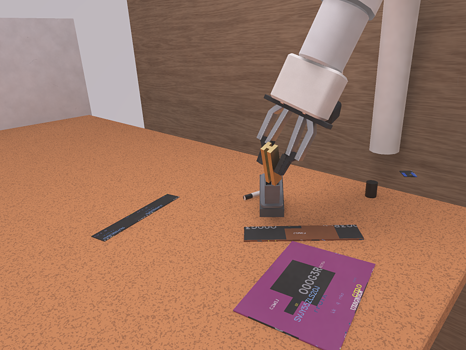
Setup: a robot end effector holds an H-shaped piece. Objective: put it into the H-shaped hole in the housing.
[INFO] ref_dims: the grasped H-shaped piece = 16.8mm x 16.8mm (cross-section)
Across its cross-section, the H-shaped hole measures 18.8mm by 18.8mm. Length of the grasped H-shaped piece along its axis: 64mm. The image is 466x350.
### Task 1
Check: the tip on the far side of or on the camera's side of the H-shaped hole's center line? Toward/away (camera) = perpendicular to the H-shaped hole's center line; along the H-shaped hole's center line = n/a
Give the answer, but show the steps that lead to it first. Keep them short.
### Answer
Tip at (273, 180), H-shaped hole at (272, 179)
Gap along the axis ≈ 13.0 mm
Pushed straight in, it lands at (273, 185)
Its miss has a component of 5.8 px towards the camera
Scale that way ≈ 0.54 px/mm
Offset = 5.8 / 0.54 = 10.7 mm
=> Camera's side
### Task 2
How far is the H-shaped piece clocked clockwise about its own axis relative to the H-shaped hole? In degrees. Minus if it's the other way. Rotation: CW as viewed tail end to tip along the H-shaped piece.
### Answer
38
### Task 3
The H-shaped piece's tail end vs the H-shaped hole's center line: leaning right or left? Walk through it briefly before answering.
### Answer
Tip at (273, 180)
50 mm back along its center line: (270, 155)
If it were straight, that would be at (274, 158)
The difference has a component of 4.1 px left
At about 0.74 px/mm, that's 4.1 / 0.74 = 5.5 mm
Its tail end leans asin(5.5 / 50) = 6° that way, so its tip points right
=> Left
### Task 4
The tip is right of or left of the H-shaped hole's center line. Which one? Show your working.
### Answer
Tip at (273, 180), H-shaped hole at (272, 179)
Gap along the axis ≈ 13.0 mm
Pushed straight in, it lands at (273, 185)
Its miss has a component of 1.7 px right
Scale that way ≈ 0.67 px/mm
Offset = 1.7 / 0.67 = 2.5 mm
=> Right
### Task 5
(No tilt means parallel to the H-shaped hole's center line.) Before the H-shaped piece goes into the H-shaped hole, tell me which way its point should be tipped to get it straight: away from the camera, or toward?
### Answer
Away
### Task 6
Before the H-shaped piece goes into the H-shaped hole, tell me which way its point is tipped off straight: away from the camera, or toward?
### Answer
Toward
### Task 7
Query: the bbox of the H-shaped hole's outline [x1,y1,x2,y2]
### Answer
[265, 174, 278, 184]
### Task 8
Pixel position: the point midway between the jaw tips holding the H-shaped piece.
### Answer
(269, 168)
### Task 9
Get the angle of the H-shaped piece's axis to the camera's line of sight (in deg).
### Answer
44°
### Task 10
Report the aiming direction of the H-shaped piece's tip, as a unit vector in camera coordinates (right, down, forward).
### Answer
[0.18, 0.70, 0.70]
